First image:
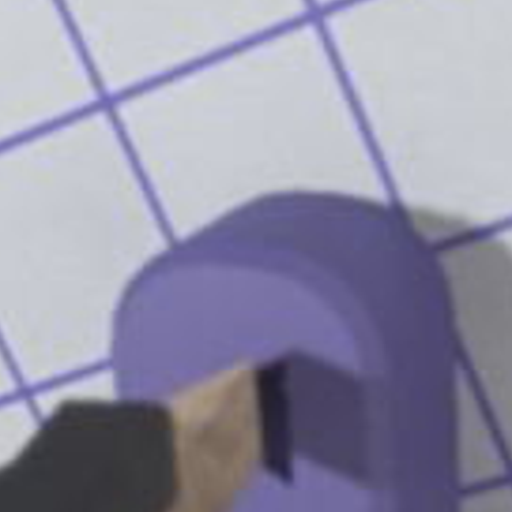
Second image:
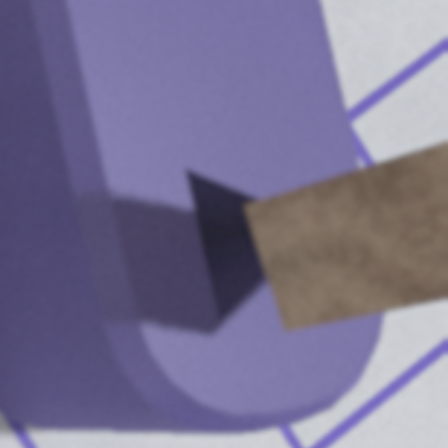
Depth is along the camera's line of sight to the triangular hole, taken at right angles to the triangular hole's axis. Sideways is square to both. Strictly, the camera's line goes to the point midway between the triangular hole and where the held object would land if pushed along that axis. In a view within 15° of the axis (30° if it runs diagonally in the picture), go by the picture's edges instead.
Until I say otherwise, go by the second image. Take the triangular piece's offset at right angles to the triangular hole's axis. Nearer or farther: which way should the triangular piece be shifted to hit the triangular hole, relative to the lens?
Nearer

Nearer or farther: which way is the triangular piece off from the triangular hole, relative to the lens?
Farther

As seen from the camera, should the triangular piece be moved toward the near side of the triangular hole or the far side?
near

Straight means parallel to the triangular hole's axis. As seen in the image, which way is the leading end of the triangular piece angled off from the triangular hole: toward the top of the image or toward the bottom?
bottom

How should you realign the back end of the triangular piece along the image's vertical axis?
Tilt it down

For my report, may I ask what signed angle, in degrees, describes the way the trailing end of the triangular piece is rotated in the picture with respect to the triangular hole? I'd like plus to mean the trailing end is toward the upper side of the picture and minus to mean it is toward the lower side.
+7.1°

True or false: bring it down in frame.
False

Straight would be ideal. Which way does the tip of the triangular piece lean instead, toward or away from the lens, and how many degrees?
Away from the lens, 5.2°
